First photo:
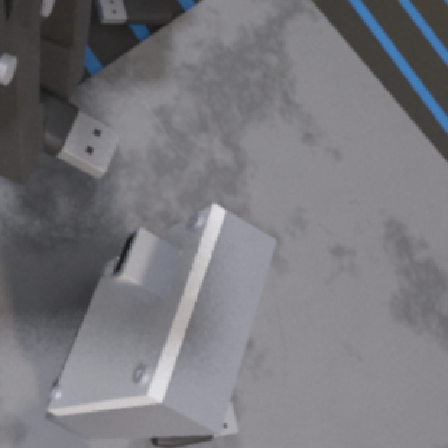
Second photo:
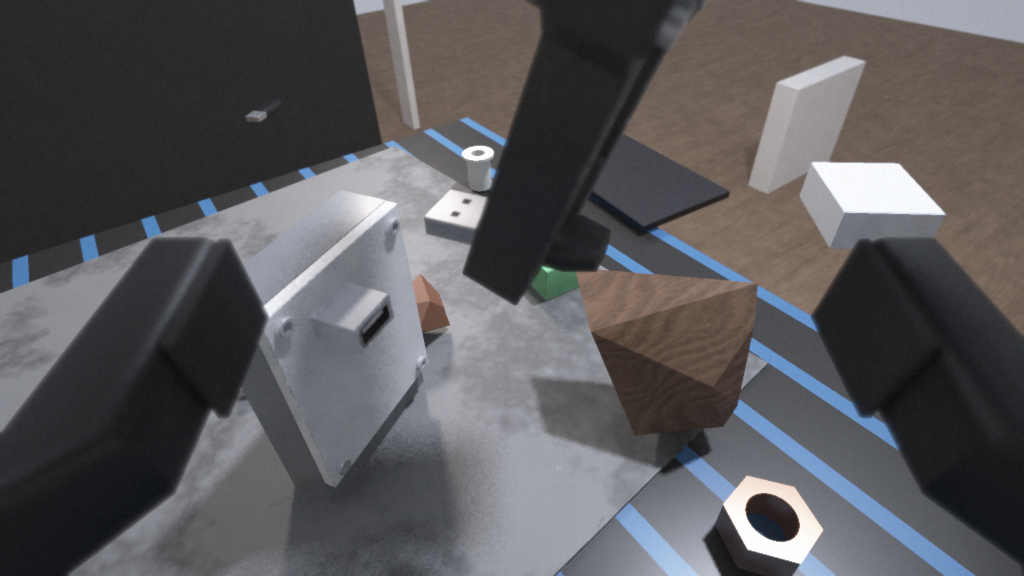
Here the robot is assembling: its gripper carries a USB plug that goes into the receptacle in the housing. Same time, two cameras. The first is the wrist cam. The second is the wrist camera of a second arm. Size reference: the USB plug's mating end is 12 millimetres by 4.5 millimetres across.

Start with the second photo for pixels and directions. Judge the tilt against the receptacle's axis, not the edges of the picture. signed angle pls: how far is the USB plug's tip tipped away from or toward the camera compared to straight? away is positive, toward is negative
-2.3°
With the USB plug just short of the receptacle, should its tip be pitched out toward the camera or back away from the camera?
Back away from the camera
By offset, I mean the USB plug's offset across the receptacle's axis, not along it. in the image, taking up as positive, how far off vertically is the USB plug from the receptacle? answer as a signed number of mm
+30.8 mm
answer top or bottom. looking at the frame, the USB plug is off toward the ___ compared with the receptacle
top
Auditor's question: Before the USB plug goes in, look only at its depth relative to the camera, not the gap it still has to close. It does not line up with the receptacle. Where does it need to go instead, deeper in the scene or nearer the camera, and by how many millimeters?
Deeper in the scene, 31.3 mm
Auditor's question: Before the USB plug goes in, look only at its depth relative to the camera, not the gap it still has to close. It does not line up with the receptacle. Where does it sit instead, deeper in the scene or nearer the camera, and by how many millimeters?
Nearer the camera, 31.3 mm
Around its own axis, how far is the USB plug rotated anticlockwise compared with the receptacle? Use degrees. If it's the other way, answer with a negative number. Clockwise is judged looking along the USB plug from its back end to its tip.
0.0
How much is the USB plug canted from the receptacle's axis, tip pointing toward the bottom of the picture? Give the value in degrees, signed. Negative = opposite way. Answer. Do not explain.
-0.3
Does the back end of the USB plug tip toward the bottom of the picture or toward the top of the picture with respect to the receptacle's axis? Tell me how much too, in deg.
Down, 0.3 deg
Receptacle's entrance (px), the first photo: [124, 253]
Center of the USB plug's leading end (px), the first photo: [110, 156]
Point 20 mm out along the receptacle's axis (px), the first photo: [67, 221]
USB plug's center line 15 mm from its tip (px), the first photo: [56, 126]
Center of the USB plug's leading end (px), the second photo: [438, 211]
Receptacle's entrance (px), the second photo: [375, 324]
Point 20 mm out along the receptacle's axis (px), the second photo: [436, 343]
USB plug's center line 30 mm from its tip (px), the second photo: [570, 242]
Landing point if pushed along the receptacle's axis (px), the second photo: [338, 188]
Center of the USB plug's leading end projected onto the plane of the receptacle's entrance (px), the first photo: [201, 209]
